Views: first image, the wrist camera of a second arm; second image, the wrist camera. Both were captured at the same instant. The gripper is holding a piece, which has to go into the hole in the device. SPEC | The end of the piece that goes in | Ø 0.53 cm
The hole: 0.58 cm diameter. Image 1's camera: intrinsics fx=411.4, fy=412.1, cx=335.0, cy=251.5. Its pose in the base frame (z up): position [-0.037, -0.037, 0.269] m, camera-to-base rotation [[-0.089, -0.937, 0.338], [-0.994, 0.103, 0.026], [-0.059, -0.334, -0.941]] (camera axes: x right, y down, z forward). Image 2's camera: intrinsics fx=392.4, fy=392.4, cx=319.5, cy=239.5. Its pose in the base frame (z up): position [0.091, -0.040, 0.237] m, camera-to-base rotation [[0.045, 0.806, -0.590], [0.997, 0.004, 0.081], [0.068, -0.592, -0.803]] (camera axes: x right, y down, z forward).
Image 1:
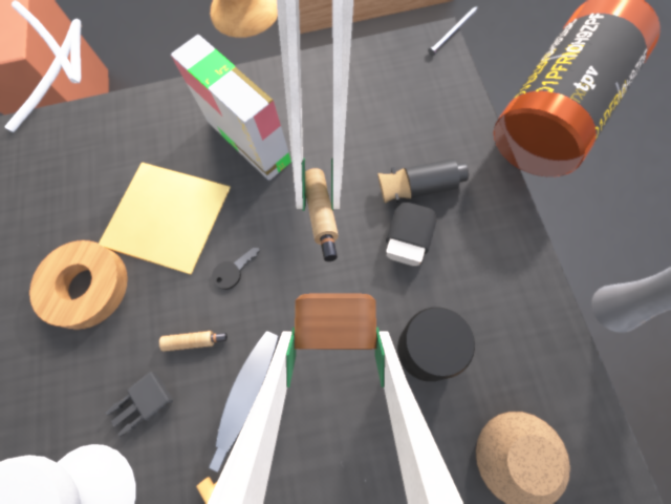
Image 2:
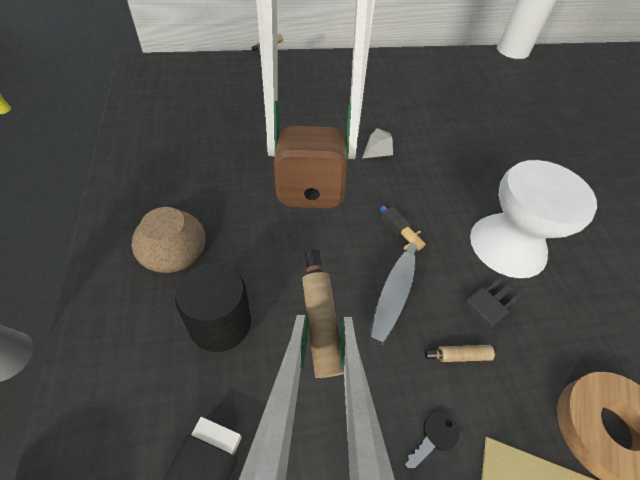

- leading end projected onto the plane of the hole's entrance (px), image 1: (330, 304)
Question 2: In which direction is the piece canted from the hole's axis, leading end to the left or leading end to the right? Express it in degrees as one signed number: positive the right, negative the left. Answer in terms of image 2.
-12
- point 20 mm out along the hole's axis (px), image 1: (333, 242)
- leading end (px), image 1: (330, 258)
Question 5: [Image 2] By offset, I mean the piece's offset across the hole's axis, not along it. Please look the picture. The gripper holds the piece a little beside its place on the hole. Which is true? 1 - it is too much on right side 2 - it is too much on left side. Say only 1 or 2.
1
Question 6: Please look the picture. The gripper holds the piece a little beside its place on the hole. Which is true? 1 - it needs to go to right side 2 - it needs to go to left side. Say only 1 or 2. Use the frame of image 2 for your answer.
2
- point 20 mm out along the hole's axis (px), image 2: (308, 235)
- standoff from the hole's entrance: 17 mm
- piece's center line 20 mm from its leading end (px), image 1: (321, 216)
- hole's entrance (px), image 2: (311, 194)
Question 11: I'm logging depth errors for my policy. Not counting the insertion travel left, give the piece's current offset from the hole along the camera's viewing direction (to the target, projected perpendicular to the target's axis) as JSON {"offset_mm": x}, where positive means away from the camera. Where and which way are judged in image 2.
{"offset_mm": 12}
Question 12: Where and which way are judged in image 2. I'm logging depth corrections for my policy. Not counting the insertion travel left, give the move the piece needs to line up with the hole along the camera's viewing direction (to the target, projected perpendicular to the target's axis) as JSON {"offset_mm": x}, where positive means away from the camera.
{"offset_mm": -12}
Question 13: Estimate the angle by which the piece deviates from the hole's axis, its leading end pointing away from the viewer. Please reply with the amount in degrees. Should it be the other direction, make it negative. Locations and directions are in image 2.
-17
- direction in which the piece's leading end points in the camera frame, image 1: [0.18, 0.83, -0.52]
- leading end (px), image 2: (312, 252)
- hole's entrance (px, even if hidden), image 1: (333, 300)
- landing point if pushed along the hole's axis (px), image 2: (314, 217)
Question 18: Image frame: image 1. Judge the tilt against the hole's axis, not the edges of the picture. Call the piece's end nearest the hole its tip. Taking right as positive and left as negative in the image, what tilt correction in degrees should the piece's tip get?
-11°
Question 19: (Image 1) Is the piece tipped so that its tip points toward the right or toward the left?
Its tip points toward the right.
